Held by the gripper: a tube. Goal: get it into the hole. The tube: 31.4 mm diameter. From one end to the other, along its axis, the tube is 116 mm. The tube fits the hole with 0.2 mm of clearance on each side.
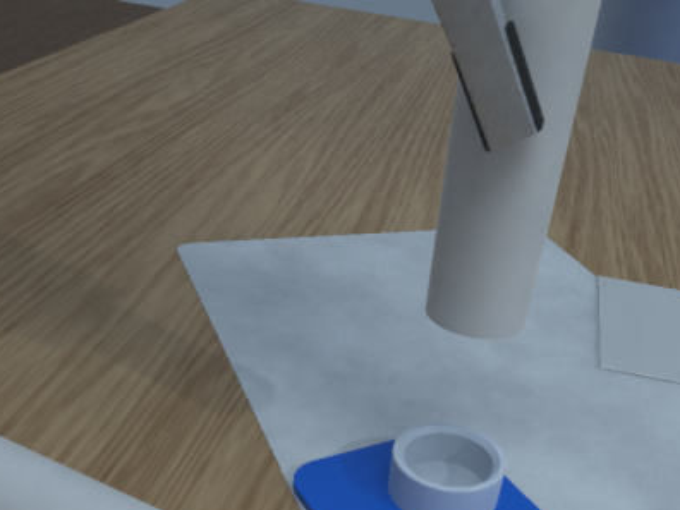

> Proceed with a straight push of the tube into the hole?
Yes. It's lined up and straight, so push it straight in.
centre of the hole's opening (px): [449, 454]
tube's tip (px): [475, 313]
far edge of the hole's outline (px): [454, 429]
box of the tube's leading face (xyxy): [425, 290, 526, 339]
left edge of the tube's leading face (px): [425, 305]
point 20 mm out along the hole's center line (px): [458, 406]
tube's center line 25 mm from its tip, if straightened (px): [490, 234]
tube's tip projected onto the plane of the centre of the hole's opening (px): [449, 454]
